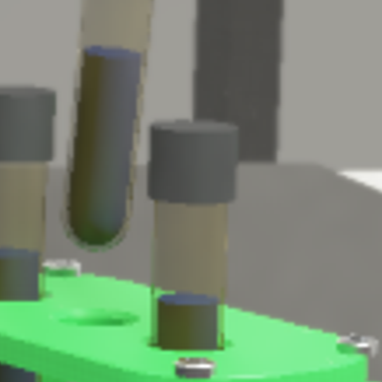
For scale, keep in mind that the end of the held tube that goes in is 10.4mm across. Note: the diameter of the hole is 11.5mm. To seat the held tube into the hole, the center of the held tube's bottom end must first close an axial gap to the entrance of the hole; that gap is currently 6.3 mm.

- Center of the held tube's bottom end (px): [92, 249]
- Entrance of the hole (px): [94, 317]
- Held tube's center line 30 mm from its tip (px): [112, 56]
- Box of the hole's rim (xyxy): [55, 309, 133, 324]
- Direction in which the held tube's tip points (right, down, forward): [-0.12, 0.96, 0.26]
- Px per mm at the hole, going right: 6.8
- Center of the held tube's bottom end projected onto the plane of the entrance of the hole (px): [91, 290]
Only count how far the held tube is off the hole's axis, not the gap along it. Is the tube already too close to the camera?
No
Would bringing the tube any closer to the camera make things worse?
No
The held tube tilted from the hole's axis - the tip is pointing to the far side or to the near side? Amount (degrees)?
Far side, 4°
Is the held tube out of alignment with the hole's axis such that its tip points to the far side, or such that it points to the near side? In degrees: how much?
Far side, 4°
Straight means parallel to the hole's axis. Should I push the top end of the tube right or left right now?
Left
